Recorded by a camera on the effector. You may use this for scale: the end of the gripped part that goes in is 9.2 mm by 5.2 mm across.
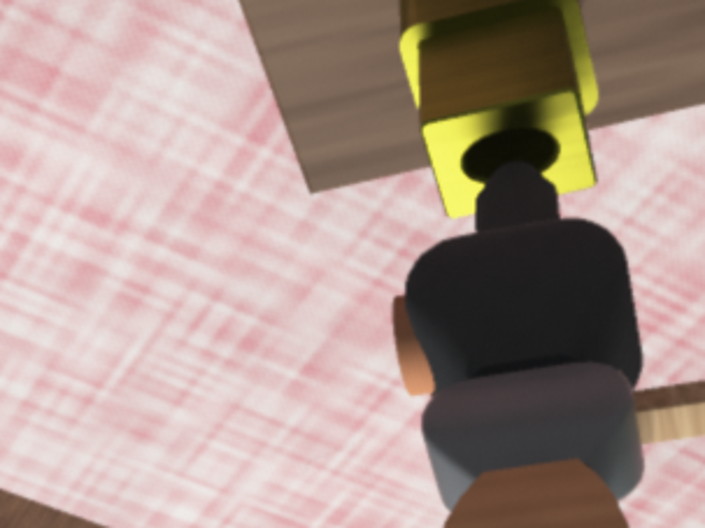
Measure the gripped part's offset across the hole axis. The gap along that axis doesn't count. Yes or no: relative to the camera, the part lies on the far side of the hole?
Yes
